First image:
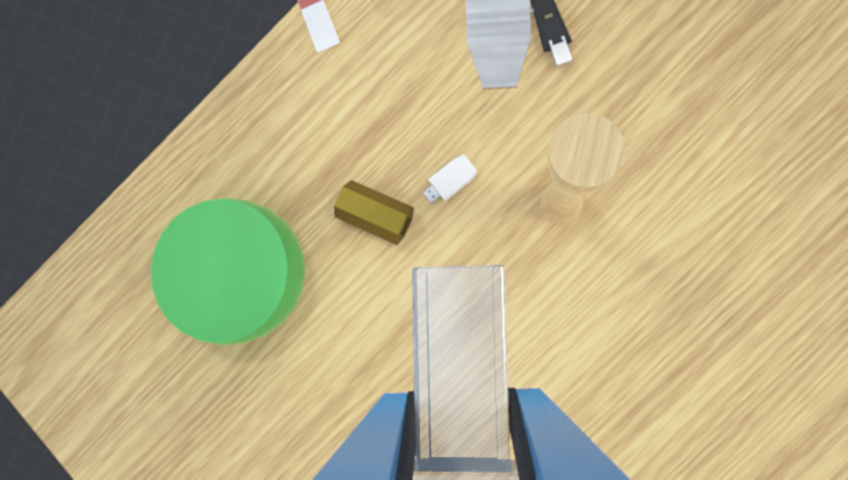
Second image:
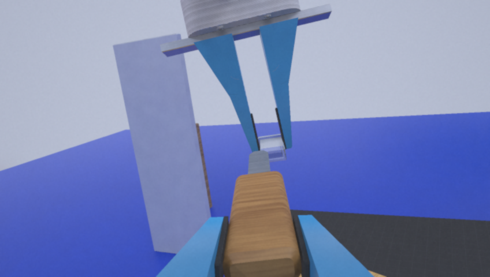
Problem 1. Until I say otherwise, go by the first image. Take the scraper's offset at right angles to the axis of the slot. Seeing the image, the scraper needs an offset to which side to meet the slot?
The left
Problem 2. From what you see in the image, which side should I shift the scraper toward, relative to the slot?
The left
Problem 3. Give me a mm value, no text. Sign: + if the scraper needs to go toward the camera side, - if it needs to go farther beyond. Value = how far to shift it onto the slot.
-12.5
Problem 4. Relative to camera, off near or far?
Near
